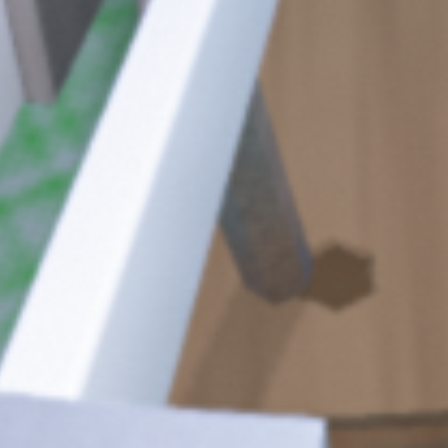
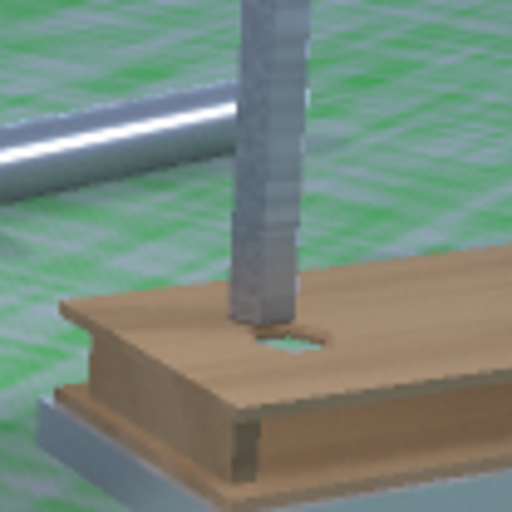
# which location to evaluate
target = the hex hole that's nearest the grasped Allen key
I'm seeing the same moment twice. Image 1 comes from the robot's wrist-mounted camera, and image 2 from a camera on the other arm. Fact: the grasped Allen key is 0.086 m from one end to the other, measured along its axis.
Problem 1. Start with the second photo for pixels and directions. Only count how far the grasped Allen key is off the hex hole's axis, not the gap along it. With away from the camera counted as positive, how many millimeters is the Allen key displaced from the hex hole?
4.9 mm

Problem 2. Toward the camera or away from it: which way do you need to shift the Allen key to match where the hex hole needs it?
Toward

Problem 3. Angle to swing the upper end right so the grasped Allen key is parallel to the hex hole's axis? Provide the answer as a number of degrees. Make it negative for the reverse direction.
1

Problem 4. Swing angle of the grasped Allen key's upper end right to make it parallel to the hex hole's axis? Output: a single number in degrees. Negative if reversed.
1
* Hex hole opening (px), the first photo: (335, 275)
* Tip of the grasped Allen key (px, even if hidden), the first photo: (279, 275)
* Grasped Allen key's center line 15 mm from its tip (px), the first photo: (256, 209)
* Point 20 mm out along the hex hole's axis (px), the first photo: (311, 181)
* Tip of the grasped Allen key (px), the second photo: (261, 317)
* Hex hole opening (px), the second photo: (291, 336)
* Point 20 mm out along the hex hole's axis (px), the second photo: (305, 145)
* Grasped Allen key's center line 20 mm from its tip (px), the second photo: (270, 128)
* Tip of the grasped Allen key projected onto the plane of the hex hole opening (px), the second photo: (261, 319)
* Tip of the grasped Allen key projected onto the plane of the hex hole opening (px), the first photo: (279, 276)

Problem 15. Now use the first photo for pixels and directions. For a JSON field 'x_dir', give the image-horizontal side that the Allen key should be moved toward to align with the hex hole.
right
